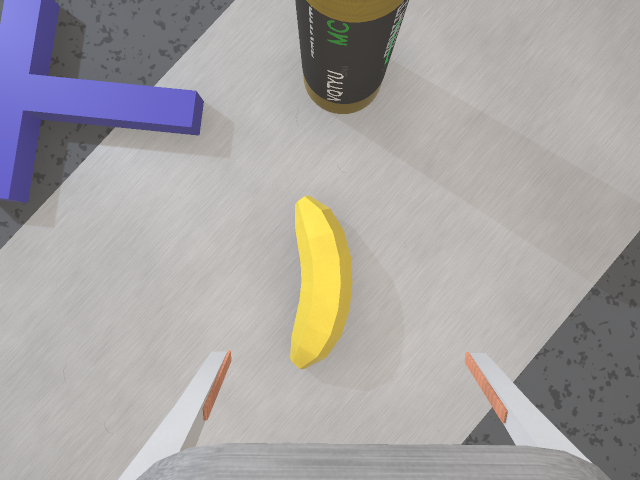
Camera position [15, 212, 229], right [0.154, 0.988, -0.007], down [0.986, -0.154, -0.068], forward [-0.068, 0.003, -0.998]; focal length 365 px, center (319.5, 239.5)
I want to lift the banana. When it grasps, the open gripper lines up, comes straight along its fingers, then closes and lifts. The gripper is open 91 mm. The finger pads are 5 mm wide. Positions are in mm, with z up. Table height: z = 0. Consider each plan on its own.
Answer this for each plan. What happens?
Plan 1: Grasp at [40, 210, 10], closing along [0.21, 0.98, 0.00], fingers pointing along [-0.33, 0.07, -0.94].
It's held firmly, and lifts cleanly.
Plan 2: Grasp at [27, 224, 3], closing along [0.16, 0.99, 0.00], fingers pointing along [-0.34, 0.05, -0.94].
It's held firmly, and lifts cleanly.
